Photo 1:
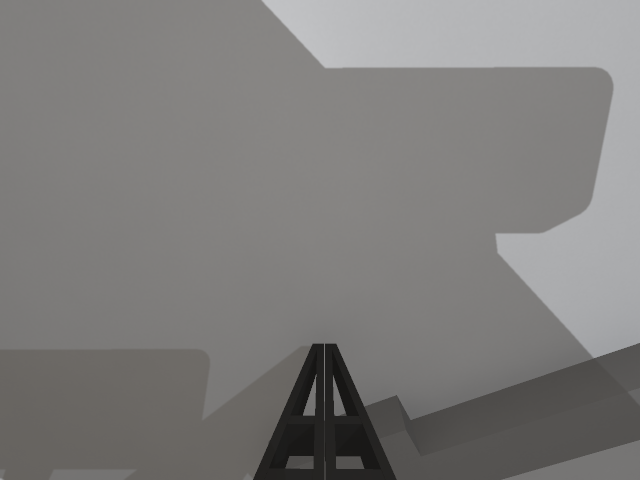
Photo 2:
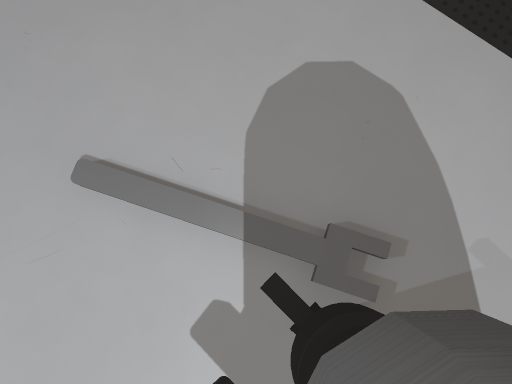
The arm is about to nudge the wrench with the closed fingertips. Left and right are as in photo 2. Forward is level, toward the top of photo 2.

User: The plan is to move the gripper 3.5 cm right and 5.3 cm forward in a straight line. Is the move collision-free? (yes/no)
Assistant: no
